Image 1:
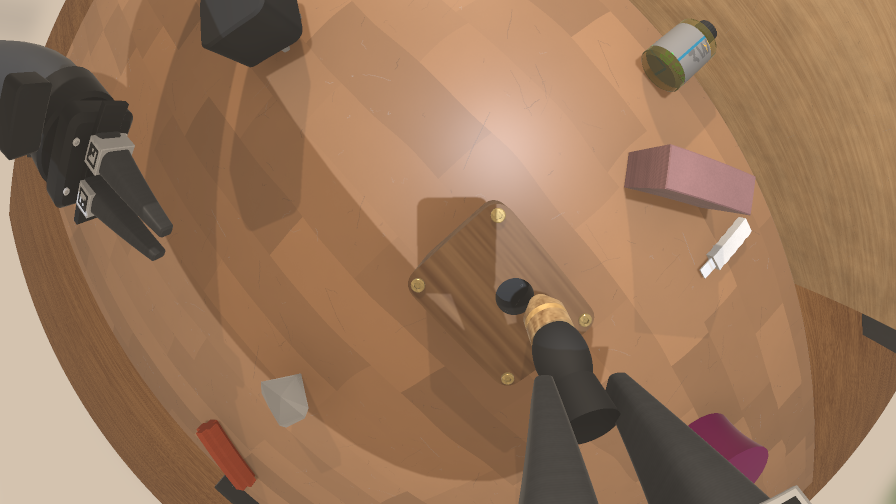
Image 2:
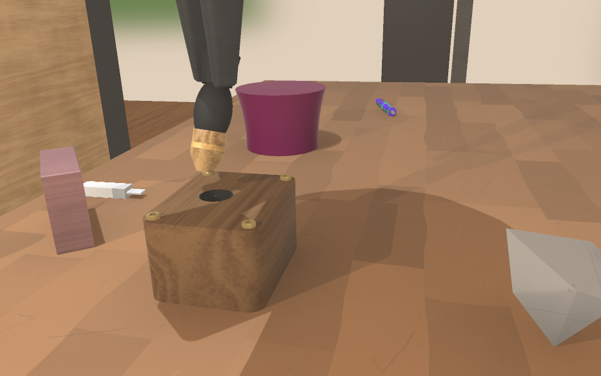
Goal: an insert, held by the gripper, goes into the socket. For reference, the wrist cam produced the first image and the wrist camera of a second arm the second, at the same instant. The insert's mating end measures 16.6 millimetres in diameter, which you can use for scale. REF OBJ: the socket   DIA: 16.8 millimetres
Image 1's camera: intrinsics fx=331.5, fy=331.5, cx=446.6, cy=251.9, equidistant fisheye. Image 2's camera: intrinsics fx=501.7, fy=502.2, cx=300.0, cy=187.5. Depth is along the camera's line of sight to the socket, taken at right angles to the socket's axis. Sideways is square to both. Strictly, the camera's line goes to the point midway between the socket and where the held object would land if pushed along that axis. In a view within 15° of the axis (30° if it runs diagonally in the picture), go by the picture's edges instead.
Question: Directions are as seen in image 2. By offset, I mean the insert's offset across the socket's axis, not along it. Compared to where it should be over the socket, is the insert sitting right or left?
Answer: left
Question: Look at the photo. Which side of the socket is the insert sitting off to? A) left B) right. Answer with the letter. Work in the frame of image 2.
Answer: A
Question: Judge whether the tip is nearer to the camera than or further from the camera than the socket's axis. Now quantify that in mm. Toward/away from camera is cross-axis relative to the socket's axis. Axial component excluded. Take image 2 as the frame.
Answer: 7.2 mm further
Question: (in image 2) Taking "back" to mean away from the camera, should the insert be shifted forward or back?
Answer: forward
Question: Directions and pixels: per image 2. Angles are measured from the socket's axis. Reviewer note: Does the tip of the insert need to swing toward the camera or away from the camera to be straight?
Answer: The tip needs to swing 15° away from the camera.
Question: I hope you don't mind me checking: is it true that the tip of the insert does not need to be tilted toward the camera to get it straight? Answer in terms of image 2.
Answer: Yes
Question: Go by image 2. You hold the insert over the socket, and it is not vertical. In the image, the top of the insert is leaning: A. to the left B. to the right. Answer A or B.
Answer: B
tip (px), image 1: (538, 302)
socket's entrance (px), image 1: (514, 296)
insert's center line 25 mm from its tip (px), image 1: (557, 346)
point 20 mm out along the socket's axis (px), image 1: (519, 314)
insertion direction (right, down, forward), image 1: [0.10, -0.20, 0.98]
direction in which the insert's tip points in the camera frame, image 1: [-0.04, -0.49, 0.87]
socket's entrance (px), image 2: (216, 195)
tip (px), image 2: (204, 171)
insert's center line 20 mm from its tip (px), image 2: (210, 131)
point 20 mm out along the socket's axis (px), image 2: (212, 156)
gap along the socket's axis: 10.5 mm
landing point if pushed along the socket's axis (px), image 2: (206, 191)
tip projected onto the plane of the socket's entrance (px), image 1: (534, 293)
